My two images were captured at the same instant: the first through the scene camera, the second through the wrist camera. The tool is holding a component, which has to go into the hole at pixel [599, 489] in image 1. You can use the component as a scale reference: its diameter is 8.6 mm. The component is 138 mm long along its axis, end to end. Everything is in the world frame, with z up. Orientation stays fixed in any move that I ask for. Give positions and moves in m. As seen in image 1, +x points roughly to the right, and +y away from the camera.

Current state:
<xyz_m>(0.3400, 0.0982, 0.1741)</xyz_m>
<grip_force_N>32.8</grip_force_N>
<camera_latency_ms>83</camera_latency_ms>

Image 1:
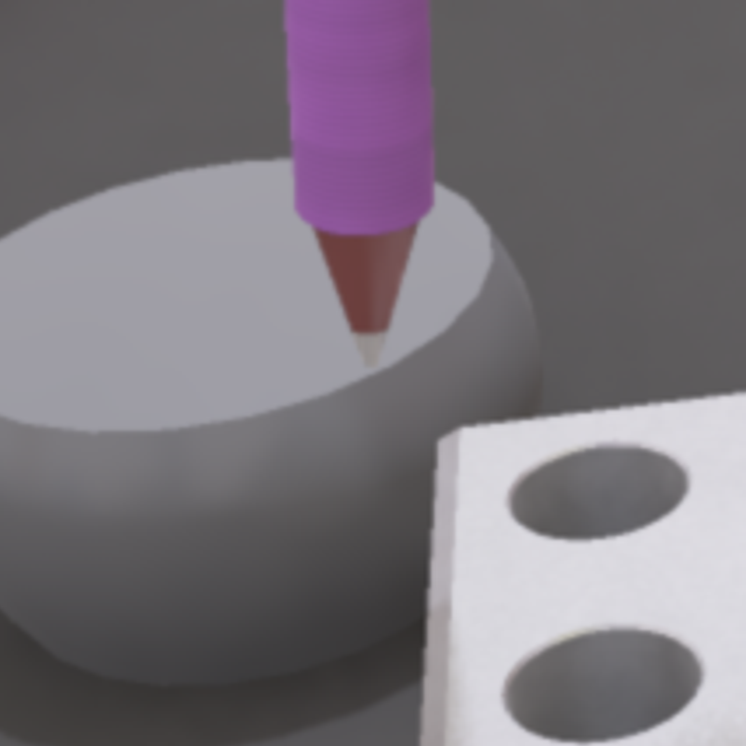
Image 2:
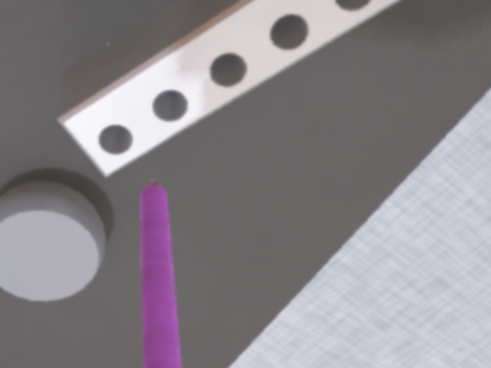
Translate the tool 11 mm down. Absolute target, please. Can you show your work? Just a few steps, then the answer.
Now at (0.3400, 0.0982, 0.1741)
Move by (0.0000, 0.0000, -0.0110)
x: 0.3400 + 0.0000 = 0.3400
y: 0.0982 + 0.0000 = 0.0982
z: 0.1741 - 0.0110 = 0.1631
=> (0.3400, 0.0982, 0.1631)
